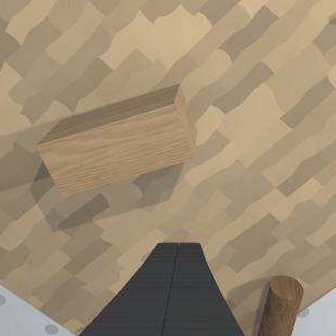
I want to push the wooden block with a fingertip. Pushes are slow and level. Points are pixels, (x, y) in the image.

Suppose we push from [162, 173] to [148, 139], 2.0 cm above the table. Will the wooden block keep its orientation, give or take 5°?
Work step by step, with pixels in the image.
In the image, it goes mostly up.
The center of mass is at [123, 138].
The push's line passes right of the center of mass.
Pushing up, right of the center of mass, turns it counterclockwise.
Answer: No
